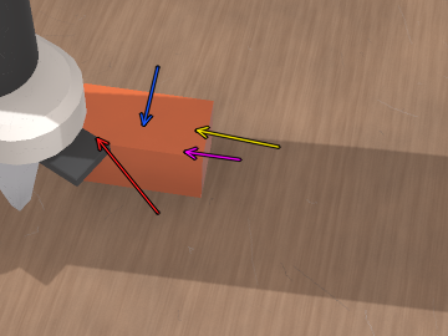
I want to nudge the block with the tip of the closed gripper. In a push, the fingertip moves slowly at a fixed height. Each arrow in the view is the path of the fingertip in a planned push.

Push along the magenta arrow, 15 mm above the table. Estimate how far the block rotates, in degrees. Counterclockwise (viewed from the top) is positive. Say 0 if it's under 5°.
0
